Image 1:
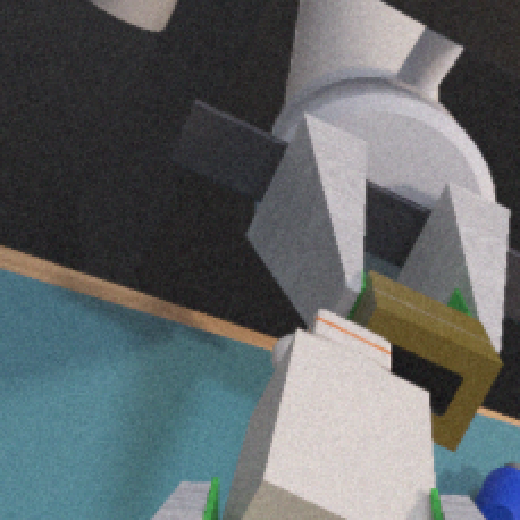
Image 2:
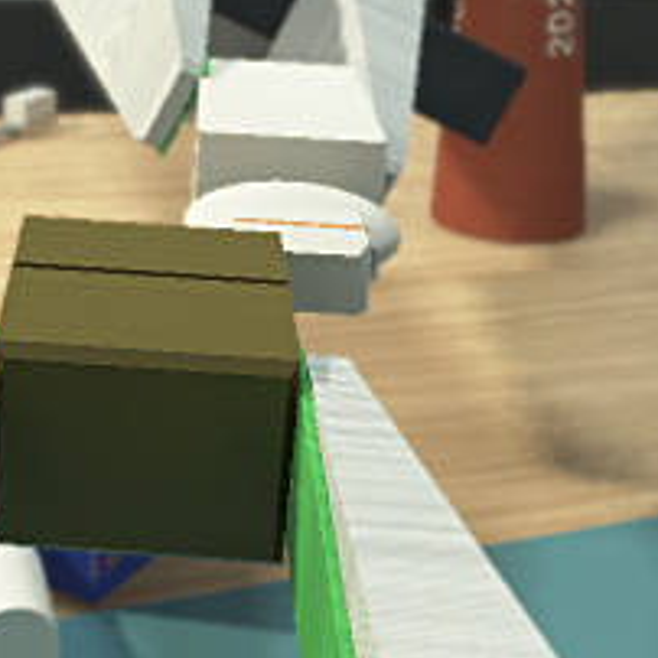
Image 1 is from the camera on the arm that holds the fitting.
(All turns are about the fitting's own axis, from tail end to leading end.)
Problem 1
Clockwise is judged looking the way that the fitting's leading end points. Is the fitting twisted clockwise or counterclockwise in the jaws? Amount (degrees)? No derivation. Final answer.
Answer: clockwise, 24°
